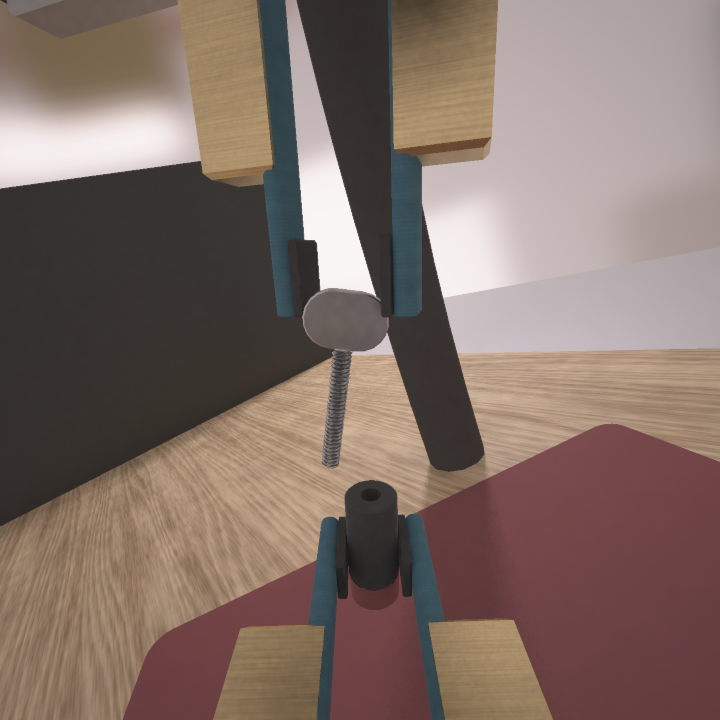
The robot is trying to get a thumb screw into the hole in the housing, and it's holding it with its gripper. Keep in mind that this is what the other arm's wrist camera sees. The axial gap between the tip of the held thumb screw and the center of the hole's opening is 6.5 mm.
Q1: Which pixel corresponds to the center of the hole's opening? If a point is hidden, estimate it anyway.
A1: (370, 494)
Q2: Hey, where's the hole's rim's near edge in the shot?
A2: (371, 501)
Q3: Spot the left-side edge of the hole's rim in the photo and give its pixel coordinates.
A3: (360, 495)
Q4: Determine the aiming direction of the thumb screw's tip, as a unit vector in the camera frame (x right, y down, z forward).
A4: [-0.12, 0.94, 0.33]
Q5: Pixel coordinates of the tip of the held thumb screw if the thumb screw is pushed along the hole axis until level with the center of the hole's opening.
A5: (332, 489)
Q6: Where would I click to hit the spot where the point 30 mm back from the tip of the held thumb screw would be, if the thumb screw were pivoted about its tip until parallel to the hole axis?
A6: (320, 328)
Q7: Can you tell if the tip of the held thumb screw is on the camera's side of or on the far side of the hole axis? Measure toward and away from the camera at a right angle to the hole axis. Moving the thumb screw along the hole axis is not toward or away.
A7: Far side
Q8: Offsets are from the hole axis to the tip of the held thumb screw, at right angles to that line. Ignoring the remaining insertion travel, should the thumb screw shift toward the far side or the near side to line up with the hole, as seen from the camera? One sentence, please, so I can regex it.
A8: It should shift toward the near side.
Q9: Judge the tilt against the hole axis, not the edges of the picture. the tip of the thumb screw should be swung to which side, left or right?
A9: right
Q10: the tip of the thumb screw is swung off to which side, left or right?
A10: left
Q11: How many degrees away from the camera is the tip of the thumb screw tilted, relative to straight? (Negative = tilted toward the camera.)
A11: 3.7°
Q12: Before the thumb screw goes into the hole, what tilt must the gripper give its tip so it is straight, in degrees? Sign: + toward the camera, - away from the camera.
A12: +3.7°
